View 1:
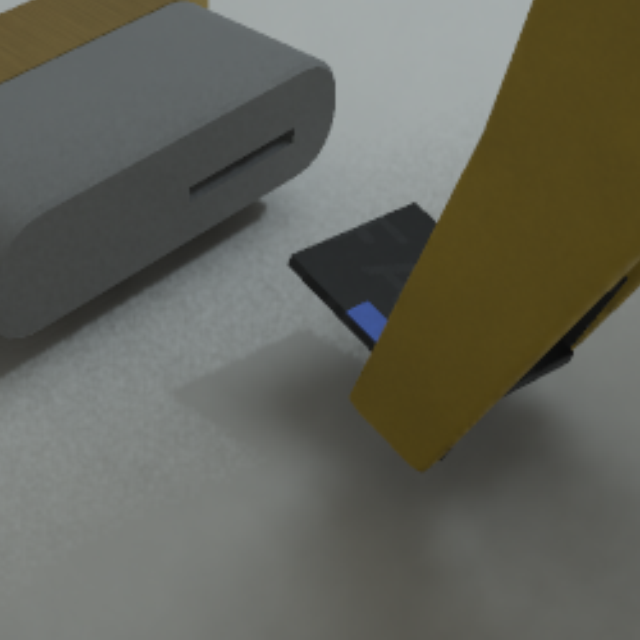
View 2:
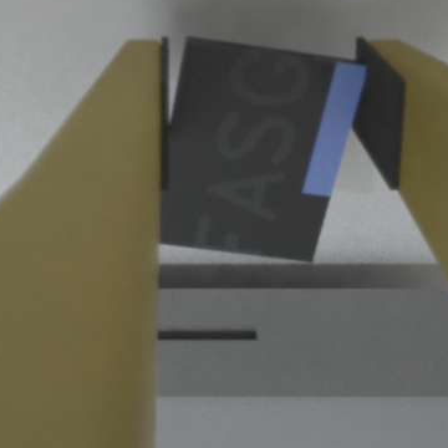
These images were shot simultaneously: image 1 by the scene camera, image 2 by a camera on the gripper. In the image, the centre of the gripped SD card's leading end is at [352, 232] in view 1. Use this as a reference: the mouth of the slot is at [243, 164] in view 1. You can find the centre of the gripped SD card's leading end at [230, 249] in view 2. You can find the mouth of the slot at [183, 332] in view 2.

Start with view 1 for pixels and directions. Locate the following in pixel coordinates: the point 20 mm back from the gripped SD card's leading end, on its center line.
[448, 327]
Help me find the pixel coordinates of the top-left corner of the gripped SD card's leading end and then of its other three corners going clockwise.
[290, 254], [414, 201], [410, 211], [286, 264]
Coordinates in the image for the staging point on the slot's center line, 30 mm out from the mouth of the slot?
[402, 245]
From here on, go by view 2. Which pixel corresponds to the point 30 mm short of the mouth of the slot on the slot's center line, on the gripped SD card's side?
[186, 211]
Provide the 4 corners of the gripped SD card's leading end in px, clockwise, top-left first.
[149, 234], [309, 254], [312, 263], [149, 243]
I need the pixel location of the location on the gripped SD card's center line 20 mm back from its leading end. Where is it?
[258, 130]
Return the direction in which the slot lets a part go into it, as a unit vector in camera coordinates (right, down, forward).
[0.00, 0.81, 0.58]
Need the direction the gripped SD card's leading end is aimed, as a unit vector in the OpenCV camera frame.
[-0.16, 0.91, 0.38]
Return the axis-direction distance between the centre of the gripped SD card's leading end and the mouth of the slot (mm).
25.5
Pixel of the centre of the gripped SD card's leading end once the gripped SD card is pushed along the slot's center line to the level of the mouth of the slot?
[223, 350]
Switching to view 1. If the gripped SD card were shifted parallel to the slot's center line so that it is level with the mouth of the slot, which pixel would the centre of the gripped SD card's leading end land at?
[216, 162]
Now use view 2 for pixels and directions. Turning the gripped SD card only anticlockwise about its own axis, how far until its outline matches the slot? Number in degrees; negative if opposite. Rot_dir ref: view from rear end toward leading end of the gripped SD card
0
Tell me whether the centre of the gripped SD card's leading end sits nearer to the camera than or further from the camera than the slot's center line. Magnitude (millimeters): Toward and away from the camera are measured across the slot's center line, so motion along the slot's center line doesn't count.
2.8 mm nearer
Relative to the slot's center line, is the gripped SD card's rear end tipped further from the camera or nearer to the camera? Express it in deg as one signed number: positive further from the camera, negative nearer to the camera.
14
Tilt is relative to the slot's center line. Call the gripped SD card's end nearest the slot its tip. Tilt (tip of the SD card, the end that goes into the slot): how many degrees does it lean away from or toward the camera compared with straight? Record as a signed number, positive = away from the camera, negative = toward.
-14°
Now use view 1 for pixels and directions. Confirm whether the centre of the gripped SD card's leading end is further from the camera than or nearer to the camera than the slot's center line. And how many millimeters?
7.0 mm nearer
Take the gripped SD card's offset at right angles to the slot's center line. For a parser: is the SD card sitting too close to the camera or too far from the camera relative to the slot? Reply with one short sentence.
It is too close to the camera.
